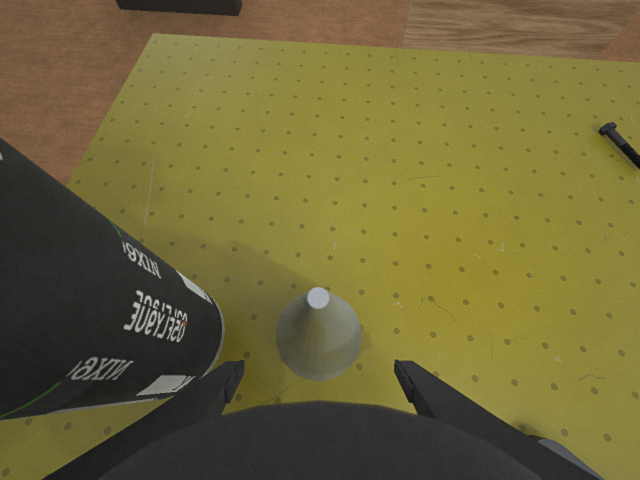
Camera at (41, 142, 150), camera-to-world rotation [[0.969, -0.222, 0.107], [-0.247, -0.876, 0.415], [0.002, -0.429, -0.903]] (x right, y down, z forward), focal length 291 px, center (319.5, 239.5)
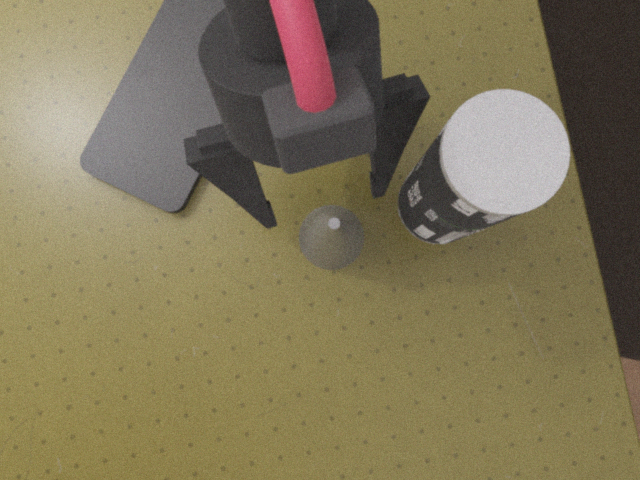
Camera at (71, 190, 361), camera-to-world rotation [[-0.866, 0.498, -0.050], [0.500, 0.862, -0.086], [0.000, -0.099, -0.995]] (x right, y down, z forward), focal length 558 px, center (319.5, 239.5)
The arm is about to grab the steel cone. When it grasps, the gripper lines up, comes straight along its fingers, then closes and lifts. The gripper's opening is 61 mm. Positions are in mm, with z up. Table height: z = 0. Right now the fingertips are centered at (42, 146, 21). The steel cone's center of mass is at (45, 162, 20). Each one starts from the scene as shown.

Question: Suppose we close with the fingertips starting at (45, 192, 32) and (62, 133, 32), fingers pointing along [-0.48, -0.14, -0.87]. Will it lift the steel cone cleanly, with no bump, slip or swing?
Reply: No

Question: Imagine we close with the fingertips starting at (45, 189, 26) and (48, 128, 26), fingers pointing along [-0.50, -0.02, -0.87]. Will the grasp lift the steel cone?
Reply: Yes

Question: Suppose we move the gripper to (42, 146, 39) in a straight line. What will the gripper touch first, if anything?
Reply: Nothing

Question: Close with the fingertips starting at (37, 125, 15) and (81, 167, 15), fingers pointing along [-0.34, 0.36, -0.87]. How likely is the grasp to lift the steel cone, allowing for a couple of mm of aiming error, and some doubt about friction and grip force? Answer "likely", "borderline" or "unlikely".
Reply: unlikely

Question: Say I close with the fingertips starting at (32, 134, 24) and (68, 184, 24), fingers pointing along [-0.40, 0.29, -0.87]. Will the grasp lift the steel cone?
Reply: Yes.

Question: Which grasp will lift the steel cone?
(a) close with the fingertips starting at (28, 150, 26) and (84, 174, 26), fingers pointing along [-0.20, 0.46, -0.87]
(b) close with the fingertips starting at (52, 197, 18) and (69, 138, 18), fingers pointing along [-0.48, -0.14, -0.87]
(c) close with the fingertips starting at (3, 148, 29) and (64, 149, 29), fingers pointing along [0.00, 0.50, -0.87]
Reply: (a)

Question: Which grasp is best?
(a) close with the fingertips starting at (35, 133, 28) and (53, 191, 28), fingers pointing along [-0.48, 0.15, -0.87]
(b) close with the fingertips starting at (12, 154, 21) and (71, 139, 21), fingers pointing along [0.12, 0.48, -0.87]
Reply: (a)

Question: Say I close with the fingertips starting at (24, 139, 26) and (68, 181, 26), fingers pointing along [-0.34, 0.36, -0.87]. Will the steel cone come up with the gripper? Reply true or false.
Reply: true

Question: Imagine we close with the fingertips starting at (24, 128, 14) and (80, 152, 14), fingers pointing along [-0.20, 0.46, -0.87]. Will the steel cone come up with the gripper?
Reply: No.

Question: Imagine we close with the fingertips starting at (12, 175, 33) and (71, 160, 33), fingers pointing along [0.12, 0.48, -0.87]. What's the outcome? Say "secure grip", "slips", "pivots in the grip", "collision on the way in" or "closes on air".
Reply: collision on the way in
